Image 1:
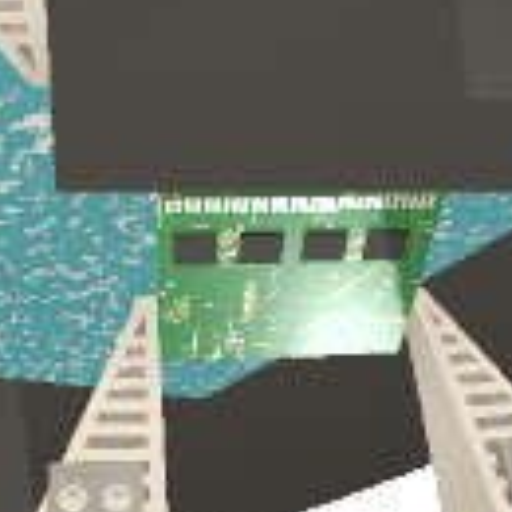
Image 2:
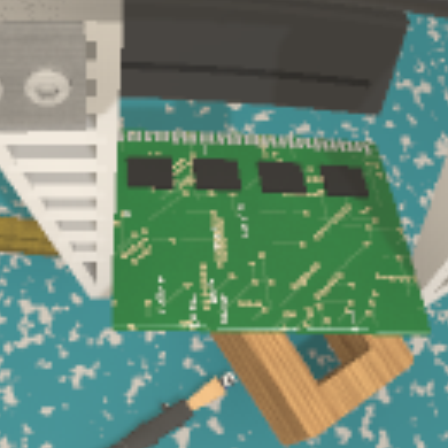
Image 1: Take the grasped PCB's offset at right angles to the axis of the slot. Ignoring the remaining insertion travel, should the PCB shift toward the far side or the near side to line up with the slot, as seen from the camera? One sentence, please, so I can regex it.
It should shift toward the near side.
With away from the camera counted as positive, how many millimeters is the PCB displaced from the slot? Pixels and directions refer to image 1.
4.8 mm
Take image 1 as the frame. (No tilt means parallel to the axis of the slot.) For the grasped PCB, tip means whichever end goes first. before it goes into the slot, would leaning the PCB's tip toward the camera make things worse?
yes
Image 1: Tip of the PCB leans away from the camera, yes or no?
No
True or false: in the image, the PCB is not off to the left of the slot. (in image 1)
False
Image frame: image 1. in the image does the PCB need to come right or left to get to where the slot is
right
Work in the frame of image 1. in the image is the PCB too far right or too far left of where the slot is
too far left
